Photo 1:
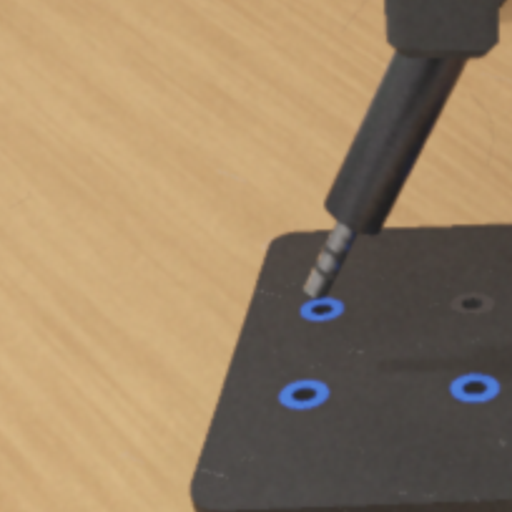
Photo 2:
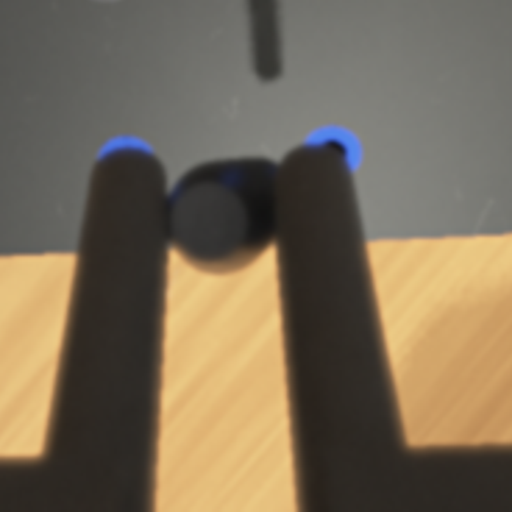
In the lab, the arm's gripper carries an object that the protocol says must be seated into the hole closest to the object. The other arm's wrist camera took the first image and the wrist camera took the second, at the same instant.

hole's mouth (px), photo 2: (331, 152)
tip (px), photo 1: (314, 294)
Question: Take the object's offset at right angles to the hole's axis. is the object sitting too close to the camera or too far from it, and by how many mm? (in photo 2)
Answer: too close to the camera, 1.7 mm
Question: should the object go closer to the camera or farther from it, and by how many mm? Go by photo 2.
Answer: farther from the camera, 1.7 mm
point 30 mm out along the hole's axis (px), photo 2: (335, 305)
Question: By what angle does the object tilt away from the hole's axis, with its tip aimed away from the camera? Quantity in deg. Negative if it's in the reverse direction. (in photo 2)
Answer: 30
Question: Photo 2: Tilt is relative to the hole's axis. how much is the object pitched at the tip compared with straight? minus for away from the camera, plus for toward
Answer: -30°
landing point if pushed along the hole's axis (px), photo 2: (270, 139)
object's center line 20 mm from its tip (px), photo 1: (370, 180)
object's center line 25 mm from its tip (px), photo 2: (245, 205)
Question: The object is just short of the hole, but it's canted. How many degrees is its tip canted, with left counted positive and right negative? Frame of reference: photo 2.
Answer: -3°
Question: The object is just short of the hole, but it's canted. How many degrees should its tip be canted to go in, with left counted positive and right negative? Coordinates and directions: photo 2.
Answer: +3°
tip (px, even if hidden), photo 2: (267, 195)
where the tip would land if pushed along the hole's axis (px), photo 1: (324, 367)
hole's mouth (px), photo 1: (304, 394)
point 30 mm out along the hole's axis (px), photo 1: (273, 206)
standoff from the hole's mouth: 1.27 cm
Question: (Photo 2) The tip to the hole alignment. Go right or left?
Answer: right
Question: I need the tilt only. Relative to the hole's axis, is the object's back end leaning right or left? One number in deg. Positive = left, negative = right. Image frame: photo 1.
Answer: -30
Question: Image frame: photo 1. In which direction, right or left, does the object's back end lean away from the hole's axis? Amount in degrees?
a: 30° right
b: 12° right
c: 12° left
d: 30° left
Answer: a
